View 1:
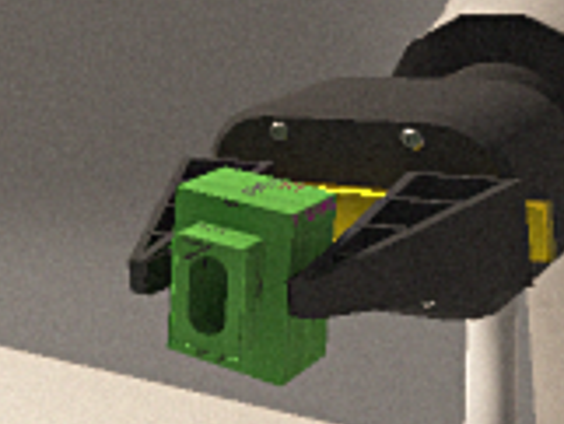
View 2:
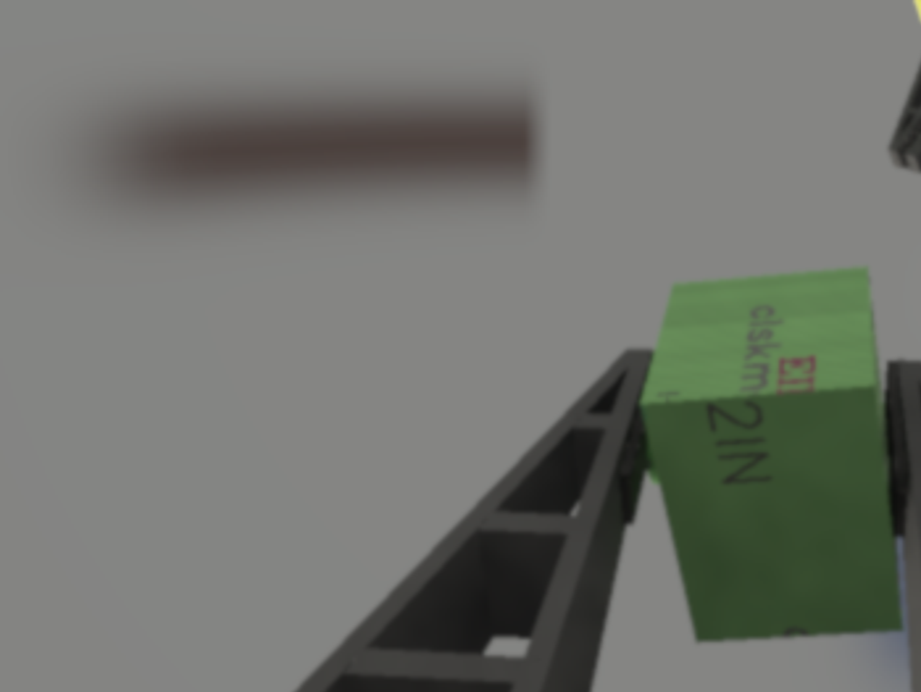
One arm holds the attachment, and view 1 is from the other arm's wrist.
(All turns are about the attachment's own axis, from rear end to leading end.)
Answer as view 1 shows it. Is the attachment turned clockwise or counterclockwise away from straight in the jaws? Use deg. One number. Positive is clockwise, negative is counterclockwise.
9

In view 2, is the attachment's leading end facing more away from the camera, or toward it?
away

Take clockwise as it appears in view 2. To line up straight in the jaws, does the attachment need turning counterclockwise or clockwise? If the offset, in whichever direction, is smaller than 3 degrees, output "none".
clockwise

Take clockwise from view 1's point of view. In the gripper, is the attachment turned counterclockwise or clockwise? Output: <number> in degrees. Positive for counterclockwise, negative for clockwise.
-9

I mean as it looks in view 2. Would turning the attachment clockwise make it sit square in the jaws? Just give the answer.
yes
